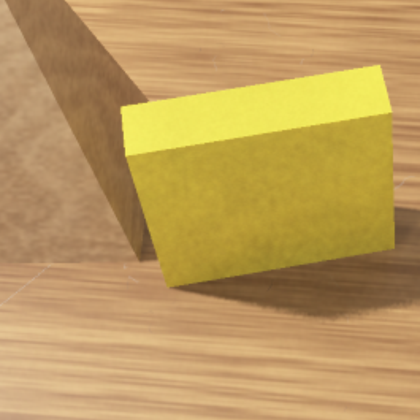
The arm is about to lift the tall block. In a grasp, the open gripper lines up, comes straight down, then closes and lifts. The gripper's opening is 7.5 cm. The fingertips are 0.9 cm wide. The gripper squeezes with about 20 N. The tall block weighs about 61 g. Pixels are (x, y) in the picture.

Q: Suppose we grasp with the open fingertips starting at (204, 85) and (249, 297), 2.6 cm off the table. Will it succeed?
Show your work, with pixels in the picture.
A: Way in: clear.
The fingers overlap it by 3.6 cm from their tips.
Width at the pads: 1.8 cm
Once gripped, the pads press on it head-on.
Weight: about 61 g
Center of mass: (267, 182), 1.1 cm horizontally from the middle of where it's gripped
The pads can hold that.
Answer: Yes
